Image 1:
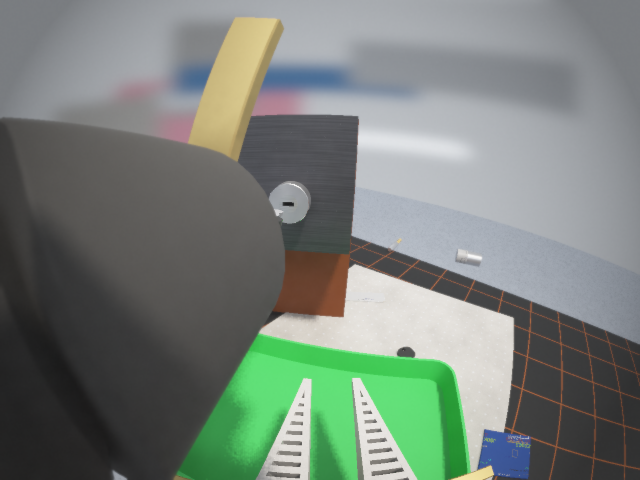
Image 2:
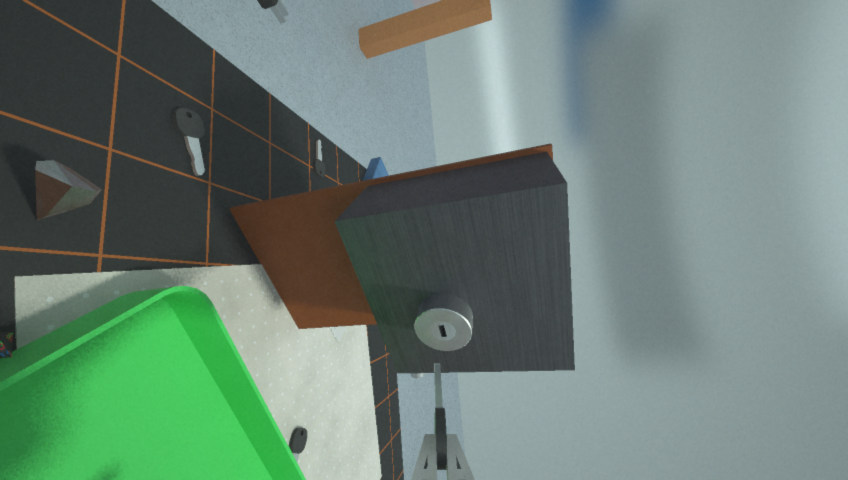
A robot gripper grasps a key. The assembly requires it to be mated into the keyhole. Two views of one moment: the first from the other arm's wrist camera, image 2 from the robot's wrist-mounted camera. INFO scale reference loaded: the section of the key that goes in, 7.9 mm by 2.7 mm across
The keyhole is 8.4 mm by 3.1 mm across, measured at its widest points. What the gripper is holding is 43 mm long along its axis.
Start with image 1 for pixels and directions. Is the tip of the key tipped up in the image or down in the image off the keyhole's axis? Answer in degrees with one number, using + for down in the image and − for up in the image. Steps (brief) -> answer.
Tip at (280, 212)
10 mm back along its center line: (276, 214)
If it were straight, that would be at (276, 216)
The difference has a component of 2.8 px up in the image
At about 1.56 px/mm, that's 2.8 / 1.56 = 1.8 mm
Its tail end leans asin(1.8 / 10) = 10° that way, so its tip points down in the image
Answer: +10
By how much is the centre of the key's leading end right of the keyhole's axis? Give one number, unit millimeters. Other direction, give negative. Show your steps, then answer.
Tip at (280, 212), keyhole at (288, 204)
Gap along the axis ≈ 21.9 mm
Pushed straight in, it lands at (288, 204)
Its miss has a component of 0.1 px left
Scale that way ≈ 1.33 px/mm
Offset = 0.1 / 1.33 = 0.1 mm
Answer: -0.1
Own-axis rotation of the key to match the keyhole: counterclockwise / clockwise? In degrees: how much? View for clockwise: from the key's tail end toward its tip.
counterclockwise, 14°
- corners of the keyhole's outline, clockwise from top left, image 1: (282, 201), (293, 202), (293, 206), (282, 205)
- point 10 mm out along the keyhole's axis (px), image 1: (285, 207)
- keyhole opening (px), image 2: (442, 331)
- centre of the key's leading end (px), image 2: (437, 365)
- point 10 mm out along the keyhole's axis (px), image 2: (440, 345)
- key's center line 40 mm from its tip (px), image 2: (441, 455)
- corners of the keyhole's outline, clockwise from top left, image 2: (438, 325), (443, 325), (447, 336), (441, 336)
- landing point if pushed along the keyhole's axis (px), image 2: (442, 330)
